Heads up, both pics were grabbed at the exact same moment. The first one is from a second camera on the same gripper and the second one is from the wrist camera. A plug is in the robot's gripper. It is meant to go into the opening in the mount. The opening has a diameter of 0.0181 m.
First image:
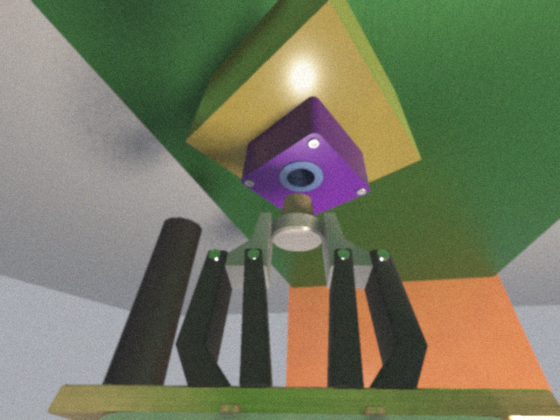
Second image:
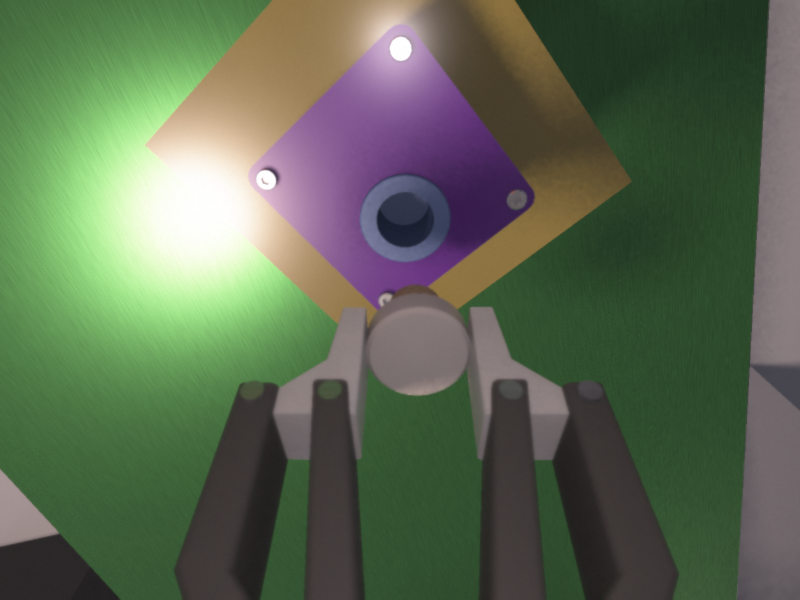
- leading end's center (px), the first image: (297, 201)
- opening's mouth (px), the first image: (301, 178)
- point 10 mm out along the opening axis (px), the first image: (300, 190)
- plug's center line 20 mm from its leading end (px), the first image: (297, 235)
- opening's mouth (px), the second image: (405, 220)
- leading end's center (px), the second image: (415, 308)
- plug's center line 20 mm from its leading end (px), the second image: (418, 348)
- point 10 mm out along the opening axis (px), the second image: (405, 231)
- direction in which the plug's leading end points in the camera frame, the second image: [-0.01, -0.46, 0.89]
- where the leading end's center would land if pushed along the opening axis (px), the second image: (411, 264)
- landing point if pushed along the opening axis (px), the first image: (298, 161)
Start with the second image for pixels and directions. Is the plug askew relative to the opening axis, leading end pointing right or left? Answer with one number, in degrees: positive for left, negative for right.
0
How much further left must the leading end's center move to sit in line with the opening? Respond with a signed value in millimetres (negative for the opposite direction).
+1.1
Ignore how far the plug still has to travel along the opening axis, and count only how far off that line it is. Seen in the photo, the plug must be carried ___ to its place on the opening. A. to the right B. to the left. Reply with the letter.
B
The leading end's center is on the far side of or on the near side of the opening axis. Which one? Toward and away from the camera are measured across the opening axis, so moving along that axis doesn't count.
far side
